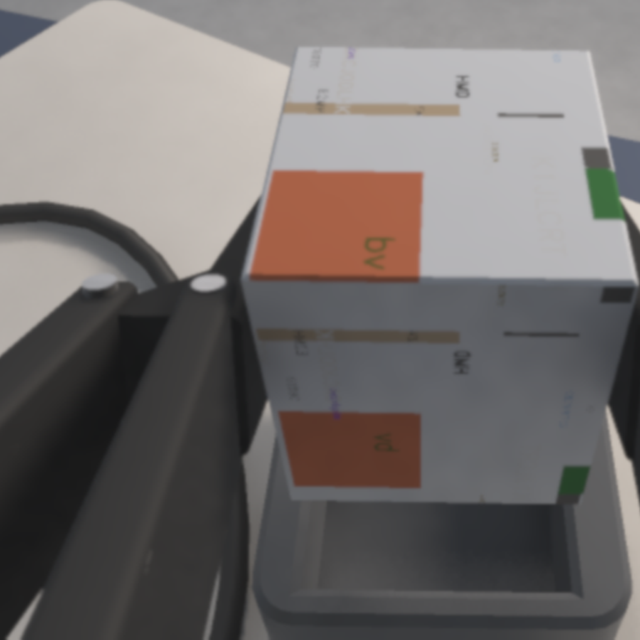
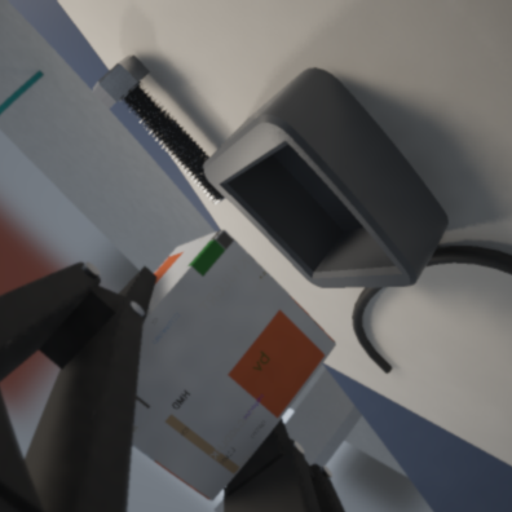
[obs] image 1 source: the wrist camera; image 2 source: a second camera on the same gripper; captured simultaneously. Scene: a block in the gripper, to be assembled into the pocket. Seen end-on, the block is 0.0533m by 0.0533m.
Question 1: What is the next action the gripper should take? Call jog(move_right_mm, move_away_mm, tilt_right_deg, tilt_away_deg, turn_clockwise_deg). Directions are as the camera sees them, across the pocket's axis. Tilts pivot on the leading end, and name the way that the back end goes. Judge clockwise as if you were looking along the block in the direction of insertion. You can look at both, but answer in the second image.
jog(-0.3, -0.1, 0, 0, 0)

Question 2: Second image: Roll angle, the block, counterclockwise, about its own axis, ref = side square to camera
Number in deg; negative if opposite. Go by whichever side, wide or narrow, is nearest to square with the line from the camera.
-18
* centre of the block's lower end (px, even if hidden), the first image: (437, 377)
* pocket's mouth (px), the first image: (437, 457)
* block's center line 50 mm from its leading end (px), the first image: (440, 211)
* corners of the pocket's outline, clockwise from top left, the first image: (328, 351), (549, 354), (573, 589), (299, 585)
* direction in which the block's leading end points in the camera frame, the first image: [-0.01, 0.75, 0.66]
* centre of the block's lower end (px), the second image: (250, 289)
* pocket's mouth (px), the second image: (302, 222)
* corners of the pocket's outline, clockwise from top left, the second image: (223, 186), (286, 146), (395, 270), (311, 275)
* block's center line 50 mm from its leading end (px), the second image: (160, 397)
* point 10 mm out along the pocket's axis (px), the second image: (287, 241)
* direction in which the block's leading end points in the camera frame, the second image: [0.64, -0.75, 0.18]
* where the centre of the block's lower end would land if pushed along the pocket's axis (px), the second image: (302, 223)
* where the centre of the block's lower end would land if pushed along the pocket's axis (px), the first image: (436, 457)

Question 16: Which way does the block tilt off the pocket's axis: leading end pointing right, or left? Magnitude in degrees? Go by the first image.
0 deg
